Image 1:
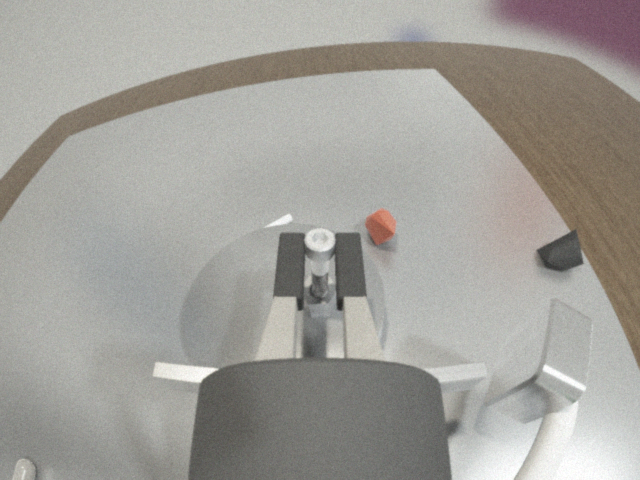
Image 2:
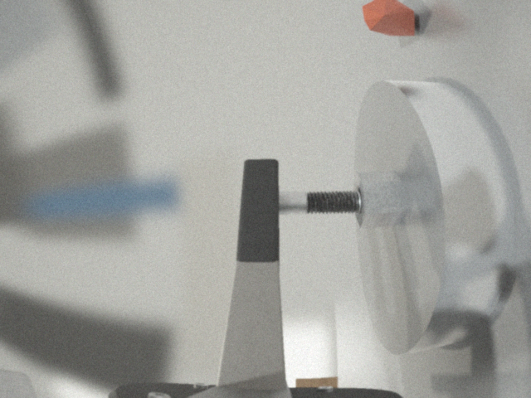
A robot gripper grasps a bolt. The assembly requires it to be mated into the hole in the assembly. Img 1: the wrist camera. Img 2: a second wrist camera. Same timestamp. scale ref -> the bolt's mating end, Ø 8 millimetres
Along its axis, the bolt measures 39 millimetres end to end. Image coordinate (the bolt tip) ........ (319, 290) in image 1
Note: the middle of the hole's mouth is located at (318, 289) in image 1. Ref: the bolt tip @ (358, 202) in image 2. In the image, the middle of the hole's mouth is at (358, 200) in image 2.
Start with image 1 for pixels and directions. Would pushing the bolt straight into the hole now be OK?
No. Tilt the bolt's rear end 6° to the left, pivoting on its tip. Move the bolt 0.7 mm to the left and 1.3 mm further from the camera. Then guide it straight in.
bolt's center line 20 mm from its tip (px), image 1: (319, 266)
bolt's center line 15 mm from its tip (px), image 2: (315, 202)
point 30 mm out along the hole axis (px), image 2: (273, 206)
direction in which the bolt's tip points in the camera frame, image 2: [1.00, -0.01, -0.05]
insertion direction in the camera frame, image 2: [0.99, -0.06, -0.14]
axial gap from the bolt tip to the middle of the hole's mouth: 0.5 mm
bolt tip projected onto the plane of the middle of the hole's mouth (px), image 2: (359, 202)
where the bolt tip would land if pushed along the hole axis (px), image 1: (320, 291)
